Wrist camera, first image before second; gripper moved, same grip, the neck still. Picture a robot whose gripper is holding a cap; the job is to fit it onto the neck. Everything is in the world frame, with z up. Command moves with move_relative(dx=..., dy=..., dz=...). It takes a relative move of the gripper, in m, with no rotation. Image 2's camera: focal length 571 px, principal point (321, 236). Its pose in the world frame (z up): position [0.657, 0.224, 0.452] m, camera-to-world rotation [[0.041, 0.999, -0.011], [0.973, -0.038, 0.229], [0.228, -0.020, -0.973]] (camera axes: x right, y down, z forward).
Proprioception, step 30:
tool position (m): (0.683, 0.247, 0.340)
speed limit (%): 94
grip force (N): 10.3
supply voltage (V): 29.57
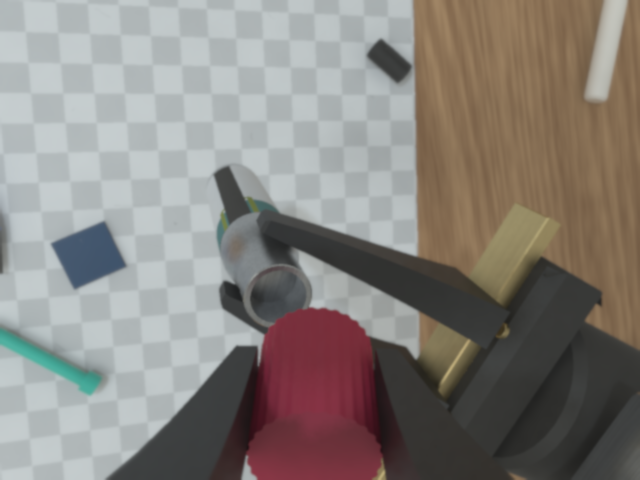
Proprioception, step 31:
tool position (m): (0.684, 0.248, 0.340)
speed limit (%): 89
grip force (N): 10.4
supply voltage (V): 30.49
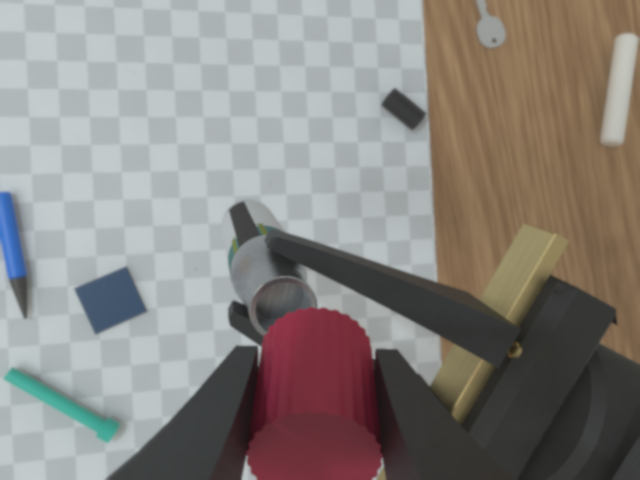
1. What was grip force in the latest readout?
10.4 N
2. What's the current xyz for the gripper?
(0.684, 0.248, 0.340)
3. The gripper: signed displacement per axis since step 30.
(0.001, 0.001, 0.000)
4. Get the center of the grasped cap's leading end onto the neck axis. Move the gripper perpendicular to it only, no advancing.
move_relative(dx=0.002, dy=-0.003, dz=0.000)
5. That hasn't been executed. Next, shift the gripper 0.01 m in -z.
move_relative(dx=0.000, dy=0.000, dz=-0.010)
